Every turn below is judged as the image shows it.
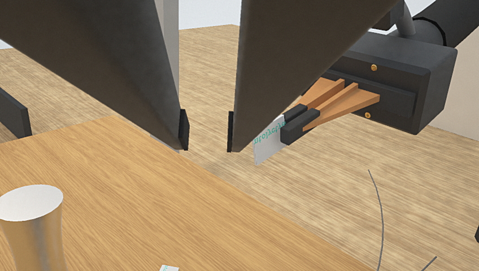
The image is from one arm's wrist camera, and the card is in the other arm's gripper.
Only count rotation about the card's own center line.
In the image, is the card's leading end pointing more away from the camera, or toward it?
Toward

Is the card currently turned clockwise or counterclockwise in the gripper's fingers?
Counterclockwise

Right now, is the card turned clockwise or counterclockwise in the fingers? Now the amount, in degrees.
Counterclockwise, 6°
